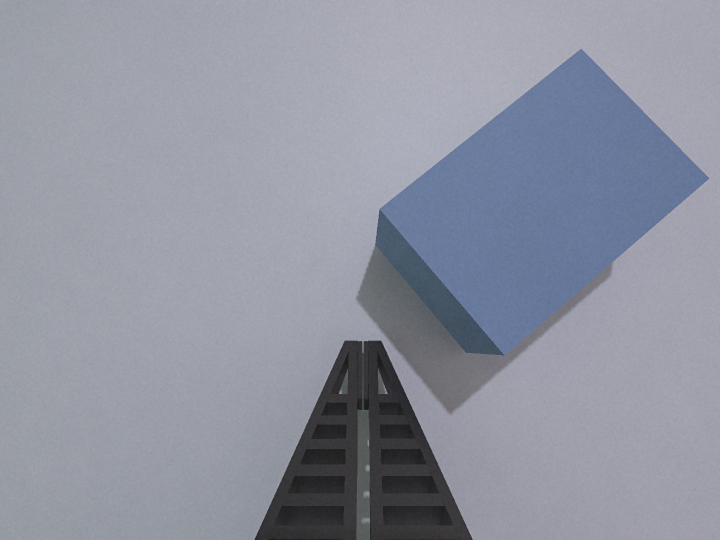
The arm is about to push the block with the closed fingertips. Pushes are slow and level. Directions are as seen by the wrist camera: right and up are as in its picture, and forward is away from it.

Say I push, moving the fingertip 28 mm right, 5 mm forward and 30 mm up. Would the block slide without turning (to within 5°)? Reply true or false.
false

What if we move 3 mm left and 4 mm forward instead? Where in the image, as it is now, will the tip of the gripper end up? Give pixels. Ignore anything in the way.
(353, 344)

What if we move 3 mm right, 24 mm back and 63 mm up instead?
(377, 74)
